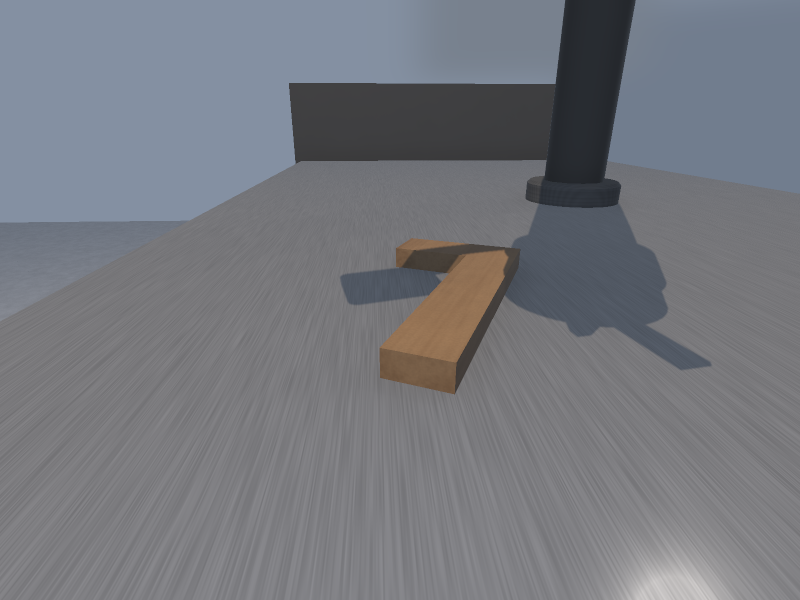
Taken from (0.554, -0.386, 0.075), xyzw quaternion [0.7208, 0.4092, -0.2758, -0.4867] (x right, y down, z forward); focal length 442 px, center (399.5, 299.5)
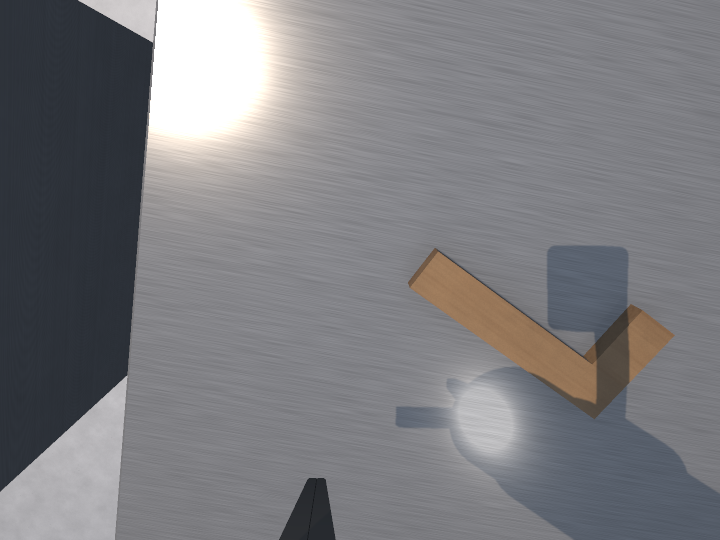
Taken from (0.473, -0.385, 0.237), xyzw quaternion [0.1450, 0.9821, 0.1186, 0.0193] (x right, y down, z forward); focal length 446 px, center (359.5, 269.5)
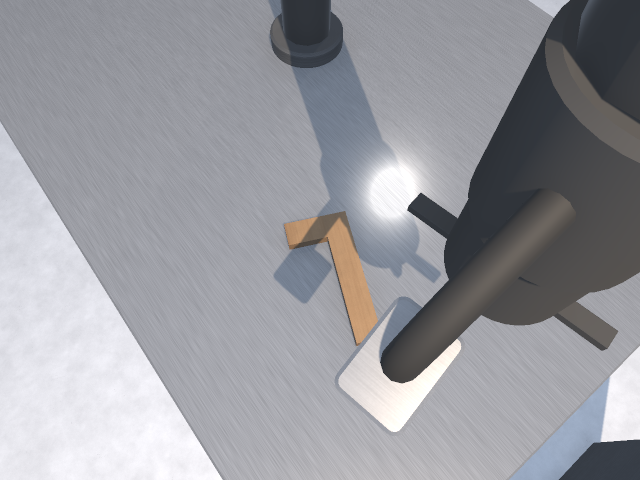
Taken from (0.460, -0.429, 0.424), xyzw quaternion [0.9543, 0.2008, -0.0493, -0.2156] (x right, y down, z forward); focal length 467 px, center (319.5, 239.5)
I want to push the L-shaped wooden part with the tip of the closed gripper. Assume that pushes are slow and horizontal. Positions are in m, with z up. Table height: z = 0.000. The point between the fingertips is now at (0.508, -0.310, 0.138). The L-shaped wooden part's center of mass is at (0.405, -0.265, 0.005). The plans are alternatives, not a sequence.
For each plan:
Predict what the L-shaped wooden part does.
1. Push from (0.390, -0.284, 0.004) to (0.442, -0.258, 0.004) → It slides, and turns counterclockwise by about 30° (seen from above).
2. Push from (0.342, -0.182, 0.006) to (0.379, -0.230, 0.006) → It slides along with almost no turn.
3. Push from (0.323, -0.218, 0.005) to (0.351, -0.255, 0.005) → It slides, and turns counterclockwise by about 5° (seen from above).
